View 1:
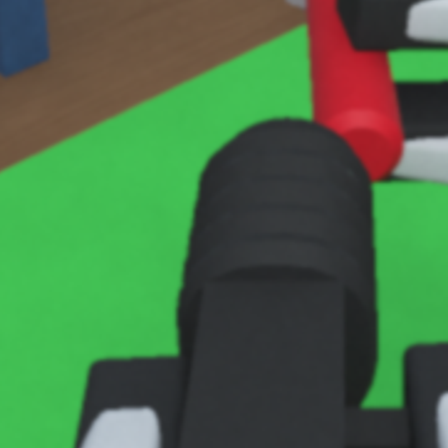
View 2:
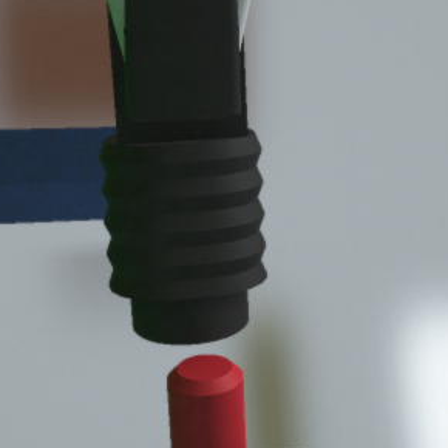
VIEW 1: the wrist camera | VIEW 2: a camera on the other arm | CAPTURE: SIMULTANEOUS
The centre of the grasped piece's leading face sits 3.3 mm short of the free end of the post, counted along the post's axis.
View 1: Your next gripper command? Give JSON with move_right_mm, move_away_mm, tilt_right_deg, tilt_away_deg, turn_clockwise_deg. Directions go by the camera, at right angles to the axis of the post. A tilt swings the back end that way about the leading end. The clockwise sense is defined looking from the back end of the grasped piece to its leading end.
{"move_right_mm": 9.5, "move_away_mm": -0.5, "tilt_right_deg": 3, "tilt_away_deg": 0, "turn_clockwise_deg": 0}
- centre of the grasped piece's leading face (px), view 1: (288,179)
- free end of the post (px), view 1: (360,155)
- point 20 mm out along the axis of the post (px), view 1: (371,253)
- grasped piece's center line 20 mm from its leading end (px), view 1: (281,283)
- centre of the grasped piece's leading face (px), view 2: (191,323)
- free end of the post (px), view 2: (204,366)
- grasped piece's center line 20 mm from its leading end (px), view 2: (183,205)
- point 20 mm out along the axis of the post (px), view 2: (198,245)
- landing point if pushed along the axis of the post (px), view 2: (192,341)
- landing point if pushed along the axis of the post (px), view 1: (288,164)

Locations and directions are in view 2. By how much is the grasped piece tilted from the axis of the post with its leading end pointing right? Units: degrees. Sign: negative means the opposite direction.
0
